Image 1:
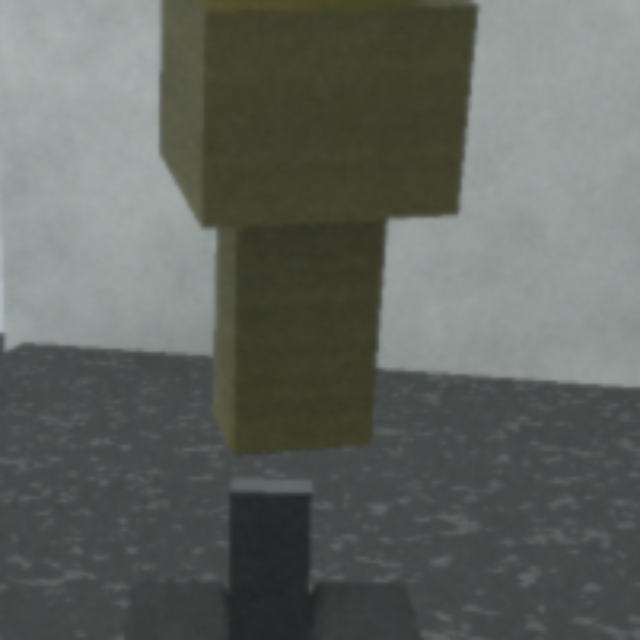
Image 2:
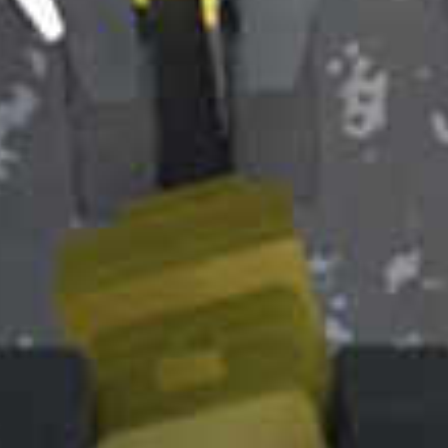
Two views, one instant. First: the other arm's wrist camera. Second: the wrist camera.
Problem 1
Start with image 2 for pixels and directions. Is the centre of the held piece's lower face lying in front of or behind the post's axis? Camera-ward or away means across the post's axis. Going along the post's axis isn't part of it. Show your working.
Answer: Image 2: leading end at [192, 228], post at [204, 251]
Image 1: leading end at [290, 428], post at [271, 485]
Let g be the gap along the axis, d the offset away from image 2's camera, and s the offset to the right in image 2
s ≈ -1.0 mm
In image 2 it looks -2.5 mm out along the axis: 0.5 g + 0.87 d = -2.5
In image 1 it looks 5.1 mm out along the axis: 0.95 g + 0.31 d - 0.03 s = 5.1
Solving: g = 7.7 mm, d = -7.3 mm
Answer: in front
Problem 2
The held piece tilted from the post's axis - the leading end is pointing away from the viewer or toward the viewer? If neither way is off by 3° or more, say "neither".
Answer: away
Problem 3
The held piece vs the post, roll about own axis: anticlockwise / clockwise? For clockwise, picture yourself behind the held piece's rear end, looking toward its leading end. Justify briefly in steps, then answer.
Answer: Across its leading end, its midline runs from [132, 244] to [253, 212]
Matched to the post, that would run from [129, 228] to [255, 228]
So it's rolled about 15° anticlockwise
Answer: anticlockwise
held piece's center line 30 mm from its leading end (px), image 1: [306, 94]
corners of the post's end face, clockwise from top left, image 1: [231, 478], [311, 480], [311, 493], [229, 491]
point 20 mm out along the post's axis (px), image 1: [274, 276]
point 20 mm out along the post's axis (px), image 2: [217, 353]
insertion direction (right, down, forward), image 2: [-0.04, -0.46, 0.89]
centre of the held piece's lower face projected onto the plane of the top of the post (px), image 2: [188, 192]
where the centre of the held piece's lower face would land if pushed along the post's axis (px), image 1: [289, 510]
